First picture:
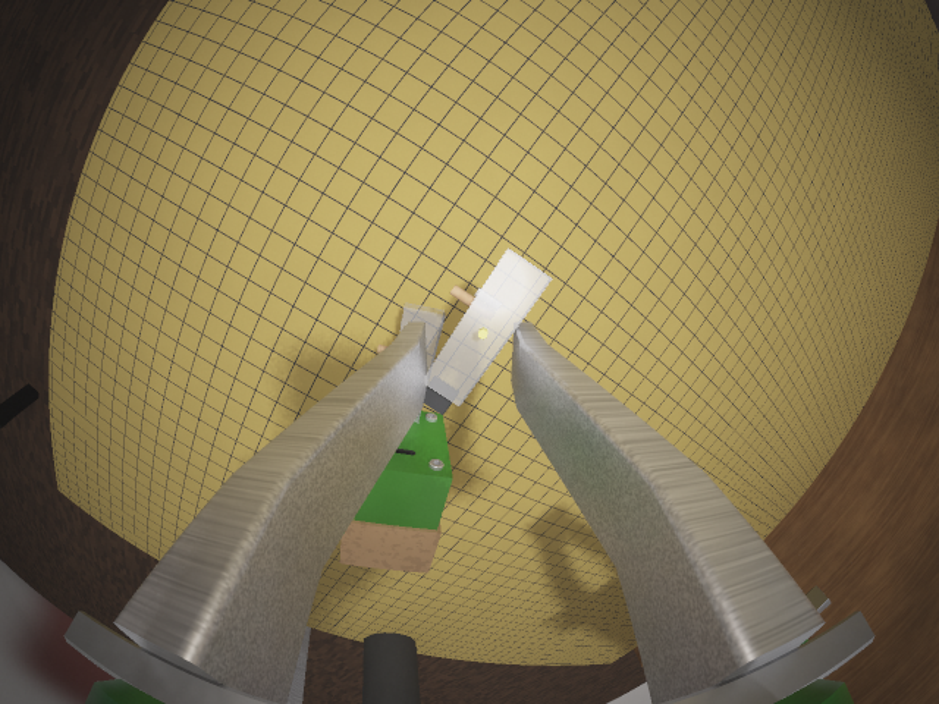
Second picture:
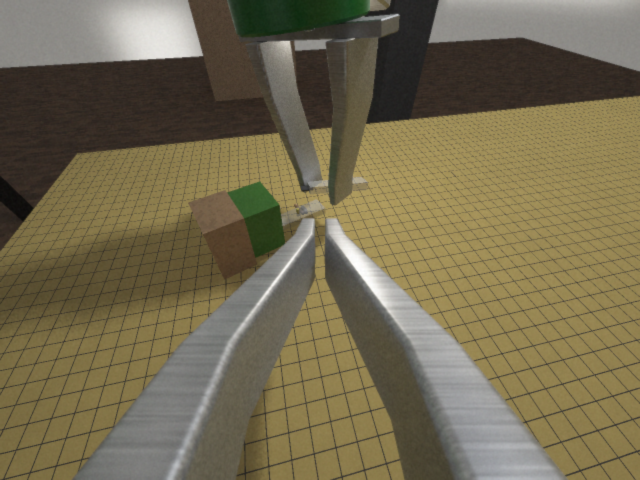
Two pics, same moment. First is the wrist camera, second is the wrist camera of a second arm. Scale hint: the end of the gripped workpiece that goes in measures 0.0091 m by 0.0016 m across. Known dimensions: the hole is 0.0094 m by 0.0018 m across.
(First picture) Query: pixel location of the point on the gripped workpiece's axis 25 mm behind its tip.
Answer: (476, 340)
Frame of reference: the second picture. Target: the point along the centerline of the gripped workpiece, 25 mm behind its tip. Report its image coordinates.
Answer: (332, 186)
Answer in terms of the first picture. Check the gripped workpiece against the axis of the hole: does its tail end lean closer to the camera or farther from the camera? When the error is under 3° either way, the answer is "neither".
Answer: Farther
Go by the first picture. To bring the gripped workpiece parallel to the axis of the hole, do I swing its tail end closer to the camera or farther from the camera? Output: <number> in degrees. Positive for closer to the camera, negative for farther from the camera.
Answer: 6
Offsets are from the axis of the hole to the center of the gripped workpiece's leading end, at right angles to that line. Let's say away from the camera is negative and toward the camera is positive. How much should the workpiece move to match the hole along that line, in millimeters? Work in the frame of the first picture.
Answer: -7 mm
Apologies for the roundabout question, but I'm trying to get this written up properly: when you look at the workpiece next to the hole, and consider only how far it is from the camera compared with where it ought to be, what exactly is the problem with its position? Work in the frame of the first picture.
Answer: It's too close to the camera
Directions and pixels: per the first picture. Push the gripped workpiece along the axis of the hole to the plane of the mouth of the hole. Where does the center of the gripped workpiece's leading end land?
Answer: (417, 467)
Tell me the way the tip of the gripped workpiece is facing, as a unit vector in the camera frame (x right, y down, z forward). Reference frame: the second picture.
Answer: [-0.98, 0.12, -0.18]
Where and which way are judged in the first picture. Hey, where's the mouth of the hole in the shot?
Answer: (401, 451)
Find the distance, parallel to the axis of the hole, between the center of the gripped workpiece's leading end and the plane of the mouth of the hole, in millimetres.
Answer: 24 mm
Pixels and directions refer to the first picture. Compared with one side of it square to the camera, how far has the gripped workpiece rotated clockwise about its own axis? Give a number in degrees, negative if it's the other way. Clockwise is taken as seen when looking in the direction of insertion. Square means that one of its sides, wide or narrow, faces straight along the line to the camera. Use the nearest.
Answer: -3
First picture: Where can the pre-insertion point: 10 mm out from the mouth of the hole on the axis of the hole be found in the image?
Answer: (405, 428)
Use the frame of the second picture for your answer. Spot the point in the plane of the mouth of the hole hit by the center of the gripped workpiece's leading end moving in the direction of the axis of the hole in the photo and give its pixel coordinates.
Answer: (272, 199)
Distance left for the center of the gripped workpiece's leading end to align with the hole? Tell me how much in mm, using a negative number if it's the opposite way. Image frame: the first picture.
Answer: 7
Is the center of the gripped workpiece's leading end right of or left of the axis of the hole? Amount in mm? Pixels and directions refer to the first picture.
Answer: 7 mm right
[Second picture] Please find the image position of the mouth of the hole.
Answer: (271, 203)
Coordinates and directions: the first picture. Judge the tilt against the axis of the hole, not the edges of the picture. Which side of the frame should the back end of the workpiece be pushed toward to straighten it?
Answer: Left
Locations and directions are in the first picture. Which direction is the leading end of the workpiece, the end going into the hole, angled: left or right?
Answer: left
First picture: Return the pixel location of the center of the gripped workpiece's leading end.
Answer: (431, 407)
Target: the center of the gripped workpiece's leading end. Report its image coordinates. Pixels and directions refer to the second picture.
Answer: (301, 188)
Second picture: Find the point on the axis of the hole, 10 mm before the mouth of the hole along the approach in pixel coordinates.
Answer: (282, 199)
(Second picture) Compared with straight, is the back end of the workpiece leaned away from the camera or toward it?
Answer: Toward the camera
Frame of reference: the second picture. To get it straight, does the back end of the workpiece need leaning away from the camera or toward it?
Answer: Away from the camera
